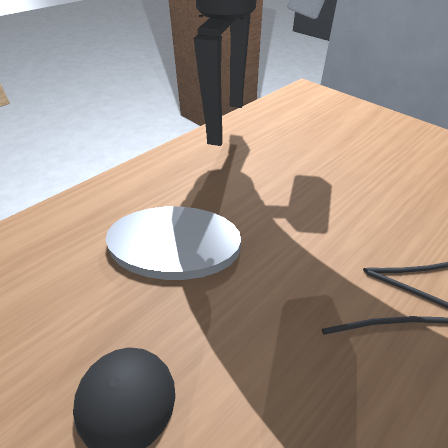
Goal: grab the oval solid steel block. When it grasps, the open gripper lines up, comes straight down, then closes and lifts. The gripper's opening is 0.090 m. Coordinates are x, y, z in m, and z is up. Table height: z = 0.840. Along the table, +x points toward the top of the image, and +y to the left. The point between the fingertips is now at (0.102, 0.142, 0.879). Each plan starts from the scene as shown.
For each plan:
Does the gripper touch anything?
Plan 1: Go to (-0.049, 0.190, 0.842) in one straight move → Yes
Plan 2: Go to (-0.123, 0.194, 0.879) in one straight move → No
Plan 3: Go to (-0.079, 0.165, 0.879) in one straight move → No
